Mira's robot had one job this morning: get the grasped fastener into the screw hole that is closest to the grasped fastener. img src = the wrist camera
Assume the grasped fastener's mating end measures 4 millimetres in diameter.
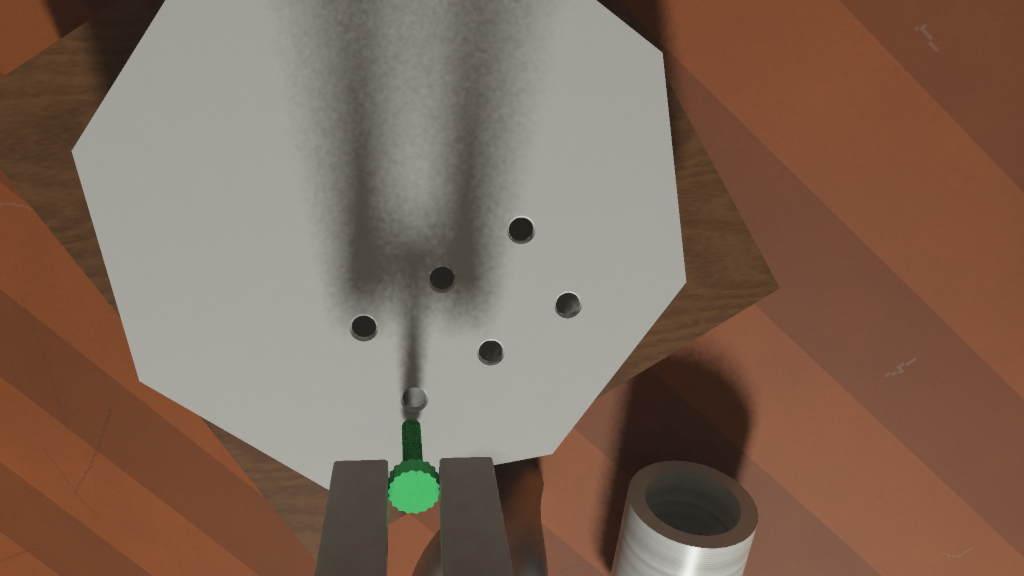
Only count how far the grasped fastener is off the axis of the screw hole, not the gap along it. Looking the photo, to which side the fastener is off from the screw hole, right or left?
Left
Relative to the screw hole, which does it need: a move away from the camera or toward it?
toward
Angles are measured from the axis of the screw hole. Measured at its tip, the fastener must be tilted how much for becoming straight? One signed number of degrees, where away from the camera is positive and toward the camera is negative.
+7°
